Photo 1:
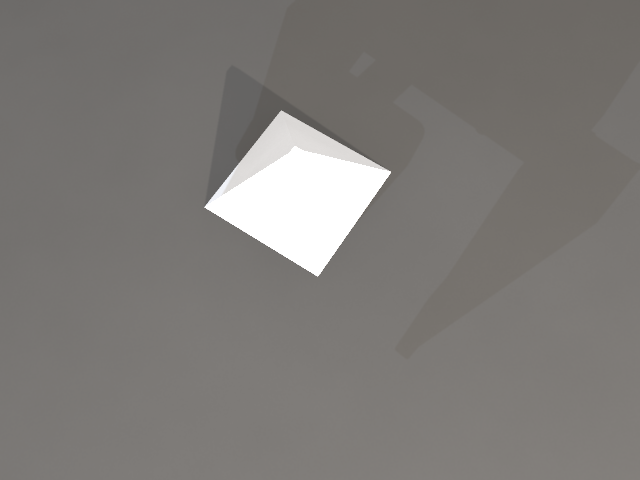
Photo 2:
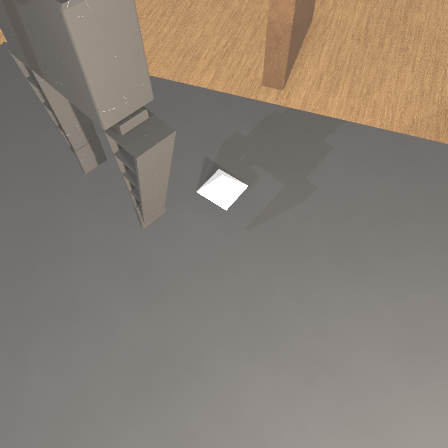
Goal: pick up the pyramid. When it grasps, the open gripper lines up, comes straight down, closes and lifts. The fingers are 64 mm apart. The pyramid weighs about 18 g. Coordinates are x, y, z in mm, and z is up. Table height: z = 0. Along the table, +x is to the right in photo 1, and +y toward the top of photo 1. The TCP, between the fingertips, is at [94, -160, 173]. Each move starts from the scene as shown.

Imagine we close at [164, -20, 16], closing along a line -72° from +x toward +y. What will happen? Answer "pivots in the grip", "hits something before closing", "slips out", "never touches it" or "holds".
slips out

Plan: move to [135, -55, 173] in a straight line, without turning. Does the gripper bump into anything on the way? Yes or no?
No
